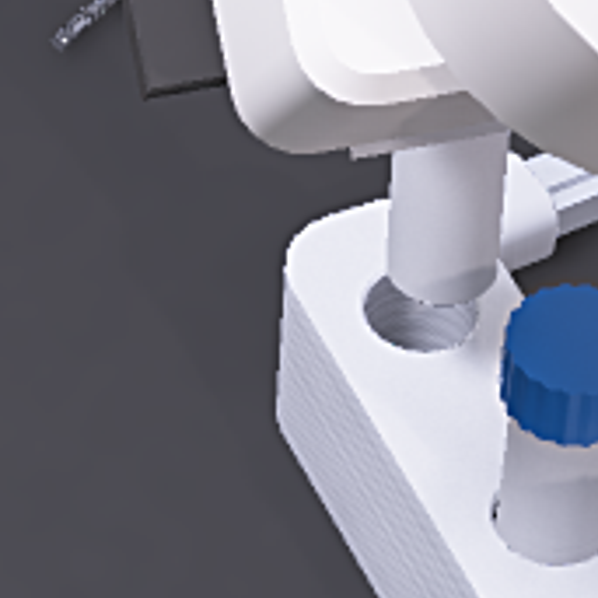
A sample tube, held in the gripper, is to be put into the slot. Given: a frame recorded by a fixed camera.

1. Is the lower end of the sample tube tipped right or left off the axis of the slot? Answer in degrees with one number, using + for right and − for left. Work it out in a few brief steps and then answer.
Lower end at (441, 270)
20 mm back along its center line: (449, 169)
If it were straight, that would be at (451, 176)
The difference has a component of 2.9 px left
At about 7.05 px/mm, that's 2.9 / 7.05 = 0.4 mm
Its upper end leans asin(0.4 / 20) = 1° that way, so its lower end points right
Answer: 1
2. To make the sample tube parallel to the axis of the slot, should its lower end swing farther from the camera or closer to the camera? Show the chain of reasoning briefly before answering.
Lower end at (441, 270)
20 mm back along its center line: (449, 169)
If it were straight, that would be at (451, 176)
The difference has a component of 6.7 px farther from the camera
At about 5.09 px/mm, that's 6.7 / 5.09 = 1.3 mm
Its upper end leans asin(1.3 / 20) = 4° that way, so its lower end points closer to the camera
Answer: Farther
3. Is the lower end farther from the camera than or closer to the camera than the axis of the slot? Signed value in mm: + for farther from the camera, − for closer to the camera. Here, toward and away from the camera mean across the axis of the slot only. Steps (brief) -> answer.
Lower end at (441, 270), slot at (421, 306)
Gap along the axis ≈ 17.9 mm
Pushed straight in, it lands at (433, 351)
Its miss has a component of 43.3 px closer to the camera
Scale that way ≈ 5.02 px/mm
Offset = 43.3 / 5.02 = 8.6 mm
Answer: -8.6
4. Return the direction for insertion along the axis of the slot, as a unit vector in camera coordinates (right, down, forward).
[-0.01, 0.69, 0.73]
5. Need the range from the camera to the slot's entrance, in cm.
66.8 cm
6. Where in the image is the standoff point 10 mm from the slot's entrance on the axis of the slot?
(425, 261)
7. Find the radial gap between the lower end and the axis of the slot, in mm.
9.0
